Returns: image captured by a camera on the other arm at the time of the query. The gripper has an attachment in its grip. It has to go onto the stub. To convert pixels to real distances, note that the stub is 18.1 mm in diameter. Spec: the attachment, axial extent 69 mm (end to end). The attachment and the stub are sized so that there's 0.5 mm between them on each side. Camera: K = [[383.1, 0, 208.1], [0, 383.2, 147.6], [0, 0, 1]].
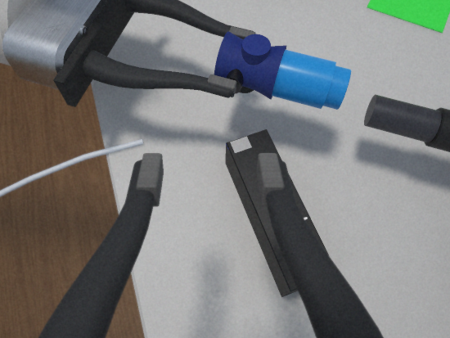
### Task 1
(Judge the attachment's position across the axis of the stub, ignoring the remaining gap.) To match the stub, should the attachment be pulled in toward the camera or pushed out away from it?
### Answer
Pushed out
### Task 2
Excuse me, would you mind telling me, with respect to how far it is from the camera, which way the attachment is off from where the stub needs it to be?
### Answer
Too near the camera
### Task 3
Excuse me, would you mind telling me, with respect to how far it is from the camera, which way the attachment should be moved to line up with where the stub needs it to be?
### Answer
Farther from the camera
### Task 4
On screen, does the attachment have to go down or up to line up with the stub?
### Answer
Down
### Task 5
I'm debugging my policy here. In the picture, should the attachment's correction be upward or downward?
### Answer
Downward
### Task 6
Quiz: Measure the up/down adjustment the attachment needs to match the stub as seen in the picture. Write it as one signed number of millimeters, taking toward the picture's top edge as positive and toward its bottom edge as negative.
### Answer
-7.1 mm
